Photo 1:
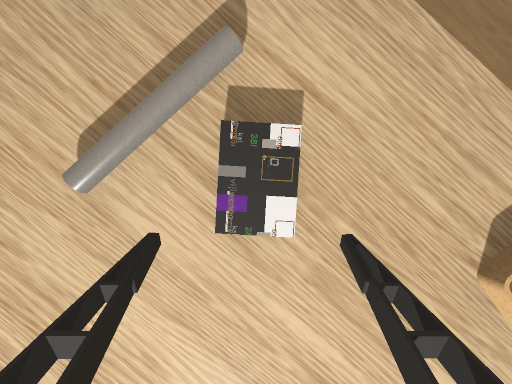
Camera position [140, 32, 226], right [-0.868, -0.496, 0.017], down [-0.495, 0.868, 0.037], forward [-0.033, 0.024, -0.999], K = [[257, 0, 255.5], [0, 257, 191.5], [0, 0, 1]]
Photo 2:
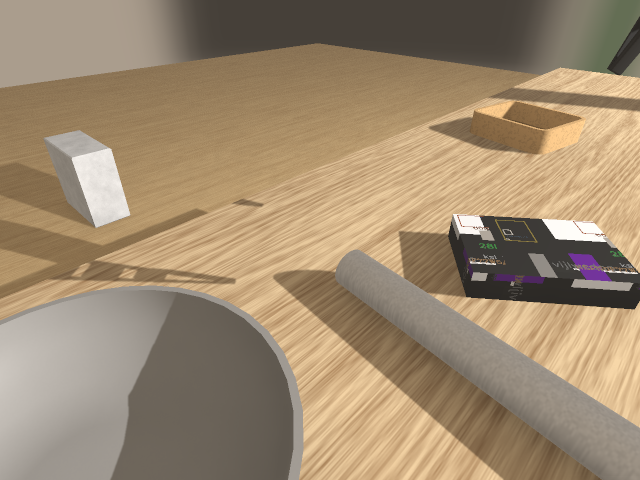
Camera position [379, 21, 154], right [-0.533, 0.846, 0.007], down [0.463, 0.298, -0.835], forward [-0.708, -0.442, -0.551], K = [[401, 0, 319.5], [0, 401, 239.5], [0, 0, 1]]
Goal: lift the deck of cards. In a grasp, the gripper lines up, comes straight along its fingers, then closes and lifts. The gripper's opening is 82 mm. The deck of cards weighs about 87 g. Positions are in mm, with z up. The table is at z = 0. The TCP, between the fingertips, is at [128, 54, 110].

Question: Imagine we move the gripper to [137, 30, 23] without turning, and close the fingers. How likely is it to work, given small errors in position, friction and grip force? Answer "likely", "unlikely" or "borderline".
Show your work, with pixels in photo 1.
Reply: Open fingertips: [204, 181] and [308, 183]
Their height above the table: 23 mm
Way in: clear.
Between the pads: nothing. They close 4 mm short of it.
Answer: unlikely
